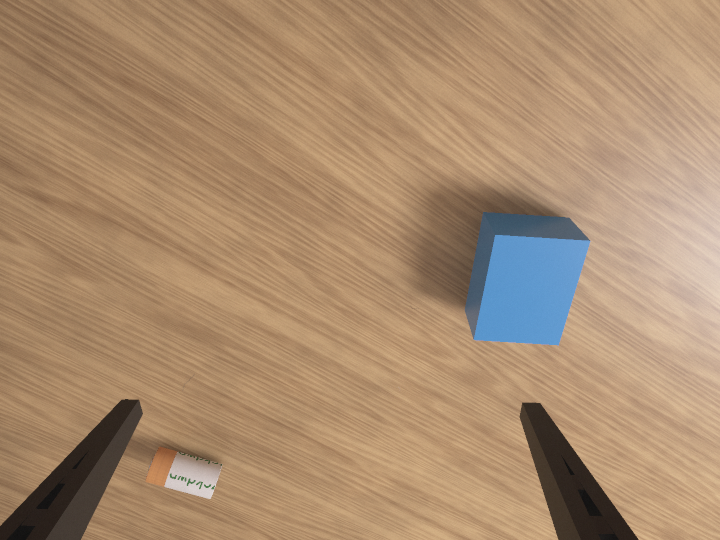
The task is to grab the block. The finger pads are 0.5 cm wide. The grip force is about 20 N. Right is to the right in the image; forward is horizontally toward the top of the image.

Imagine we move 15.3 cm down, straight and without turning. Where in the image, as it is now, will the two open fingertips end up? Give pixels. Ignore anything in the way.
(262, 194) and (441, 194)

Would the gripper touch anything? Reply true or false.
false
